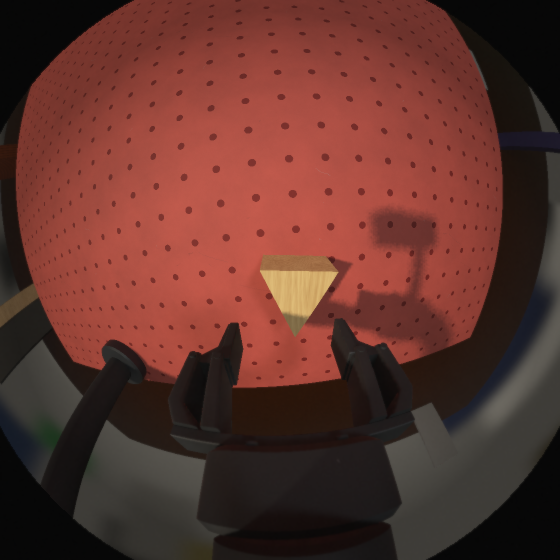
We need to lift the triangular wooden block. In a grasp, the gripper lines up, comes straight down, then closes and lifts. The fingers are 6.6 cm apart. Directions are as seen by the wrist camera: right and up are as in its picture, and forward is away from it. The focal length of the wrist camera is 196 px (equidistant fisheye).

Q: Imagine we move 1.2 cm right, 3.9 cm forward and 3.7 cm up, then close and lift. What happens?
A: It's held firmly, and lifts cleanly.
